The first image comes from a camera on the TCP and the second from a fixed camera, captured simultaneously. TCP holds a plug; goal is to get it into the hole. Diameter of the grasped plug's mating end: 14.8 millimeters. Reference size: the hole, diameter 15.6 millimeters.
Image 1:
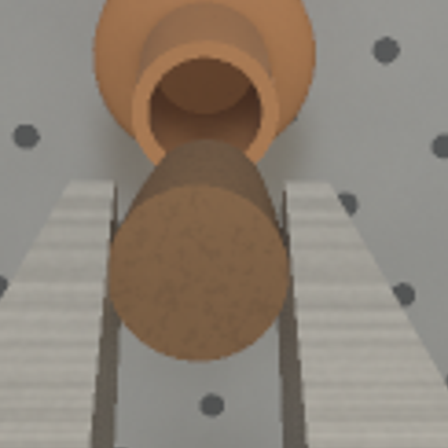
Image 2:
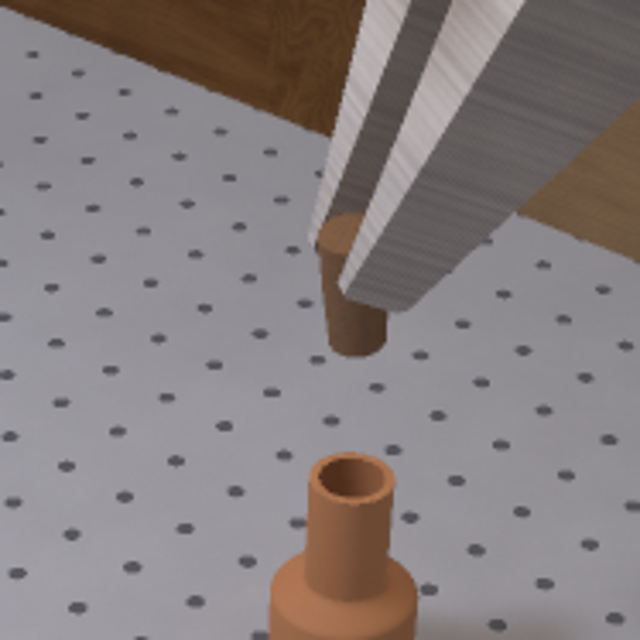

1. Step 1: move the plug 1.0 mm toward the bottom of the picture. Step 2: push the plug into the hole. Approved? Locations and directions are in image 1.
Not yet. Swing the plug's back end 6° toward the bottom of the picture, pivoting on its tip. Then make that move, and guide it straight in.

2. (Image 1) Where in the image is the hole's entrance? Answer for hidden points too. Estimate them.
(205, 113)

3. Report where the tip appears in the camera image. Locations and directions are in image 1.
(206, 198)

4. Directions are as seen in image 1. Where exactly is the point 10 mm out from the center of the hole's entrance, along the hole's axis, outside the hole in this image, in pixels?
(205, 133)

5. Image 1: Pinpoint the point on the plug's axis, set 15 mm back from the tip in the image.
(202, 234)

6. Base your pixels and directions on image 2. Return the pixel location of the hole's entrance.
(352, 477)

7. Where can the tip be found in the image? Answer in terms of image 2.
(357, 340)

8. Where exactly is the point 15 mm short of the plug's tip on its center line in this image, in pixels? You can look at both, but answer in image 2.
(355, 285)

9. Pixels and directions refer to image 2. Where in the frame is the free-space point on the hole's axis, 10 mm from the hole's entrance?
(354, 443)

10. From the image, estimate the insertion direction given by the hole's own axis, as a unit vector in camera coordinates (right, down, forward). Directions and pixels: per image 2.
[0.01, 0.75, 0.66]

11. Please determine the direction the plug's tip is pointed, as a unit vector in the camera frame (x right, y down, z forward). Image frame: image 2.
[0.10, 0.71, 0.70]

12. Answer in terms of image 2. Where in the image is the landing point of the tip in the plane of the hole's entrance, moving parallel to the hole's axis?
(348, 478)

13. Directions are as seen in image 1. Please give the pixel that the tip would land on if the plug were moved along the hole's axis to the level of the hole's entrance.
(205, 106)

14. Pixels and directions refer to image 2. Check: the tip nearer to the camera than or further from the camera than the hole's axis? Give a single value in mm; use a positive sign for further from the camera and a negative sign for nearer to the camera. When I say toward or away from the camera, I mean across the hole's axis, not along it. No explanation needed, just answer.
-0.4

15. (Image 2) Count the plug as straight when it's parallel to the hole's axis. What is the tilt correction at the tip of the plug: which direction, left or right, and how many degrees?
Left, 5°

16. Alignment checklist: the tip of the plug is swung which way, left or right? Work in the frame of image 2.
right
